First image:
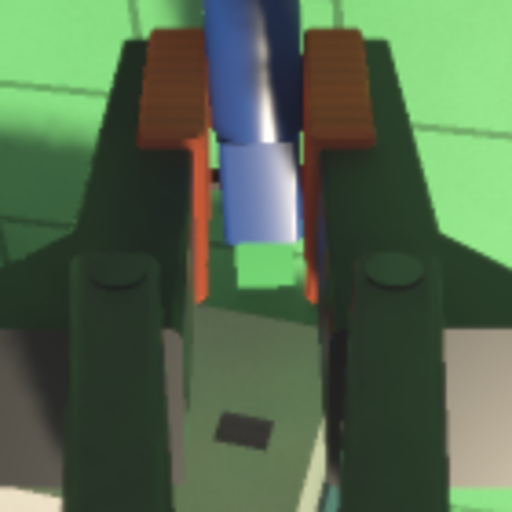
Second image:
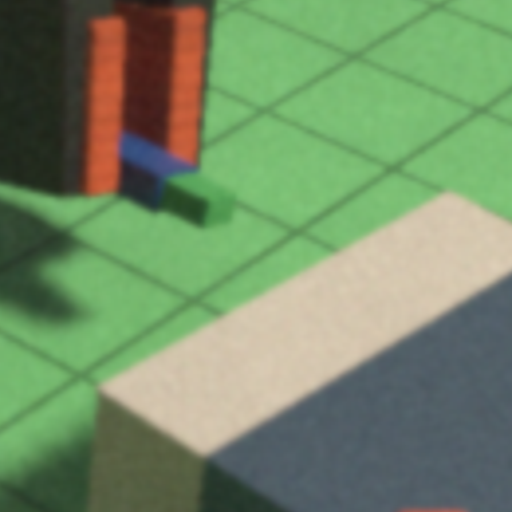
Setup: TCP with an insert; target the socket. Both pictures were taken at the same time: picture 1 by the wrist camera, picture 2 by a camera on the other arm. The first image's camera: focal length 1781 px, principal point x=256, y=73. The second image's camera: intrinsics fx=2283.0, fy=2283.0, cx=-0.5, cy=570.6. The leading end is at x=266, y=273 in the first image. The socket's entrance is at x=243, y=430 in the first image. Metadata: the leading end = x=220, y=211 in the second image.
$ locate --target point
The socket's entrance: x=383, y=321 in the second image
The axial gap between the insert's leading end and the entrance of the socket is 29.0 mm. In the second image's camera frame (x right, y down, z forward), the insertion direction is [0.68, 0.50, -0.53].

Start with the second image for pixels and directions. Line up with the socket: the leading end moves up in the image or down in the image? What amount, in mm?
Down, 1.8 mm
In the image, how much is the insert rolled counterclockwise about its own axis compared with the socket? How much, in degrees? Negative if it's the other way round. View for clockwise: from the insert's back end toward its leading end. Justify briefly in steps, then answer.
Across its leading end, its midline runs from x=216, y=226 to x=224, y=197
Matched to the socket, that would run from x=219, y=225 to x=221, y=198
So it's rolled about 14° counterclockwise
=> 14
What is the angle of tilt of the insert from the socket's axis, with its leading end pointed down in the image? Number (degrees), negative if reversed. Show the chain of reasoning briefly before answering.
Leading end at x=220, y=211
10 mm back along its center line: x=160, y=183
If it were straight, that would be at x=163, y=179
The difference has a component of 4.3 px down in the image
At about 7.87 px/mm, that's 4.3 / 7.87 = 0.5 mm
Its back end leans asin(0.5 / 10) = 3° that way, so its leading end points up in the image
=> -3
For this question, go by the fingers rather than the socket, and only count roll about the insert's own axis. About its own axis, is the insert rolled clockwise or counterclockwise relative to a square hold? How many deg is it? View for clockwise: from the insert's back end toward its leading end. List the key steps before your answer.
Across its leading end, its midline runs from x=216, y=226 to x=224, y=197
Square in the fingers, that would run from x=216, y=226 to x=224, y=197
So it's rolled about 0°
=> 0°
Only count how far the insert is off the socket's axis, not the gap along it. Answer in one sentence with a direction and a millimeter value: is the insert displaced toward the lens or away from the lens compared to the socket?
It is displaced 1.9 mm away from the lens.
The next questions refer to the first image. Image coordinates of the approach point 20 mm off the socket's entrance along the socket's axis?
x=243, y=321
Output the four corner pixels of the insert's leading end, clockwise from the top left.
x=238, y=261, x=293, y=259, x=294, y=286, x=238, y=288
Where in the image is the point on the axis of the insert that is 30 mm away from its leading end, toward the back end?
x=254, y=60
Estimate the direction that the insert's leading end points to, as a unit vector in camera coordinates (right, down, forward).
[0.04, 0.77, 0.63]
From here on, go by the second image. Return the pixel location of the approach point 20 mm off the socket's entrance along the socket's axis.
x=259, y=250
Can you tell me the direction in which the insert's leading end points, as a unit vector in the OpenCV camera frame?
[0.72, 0.45, -0.52]
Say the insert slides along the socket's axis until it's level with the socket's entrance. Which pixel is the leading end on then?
x=397, y=311
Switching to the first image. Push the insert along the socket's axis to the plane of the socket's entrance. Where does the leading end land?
x=264, y=436
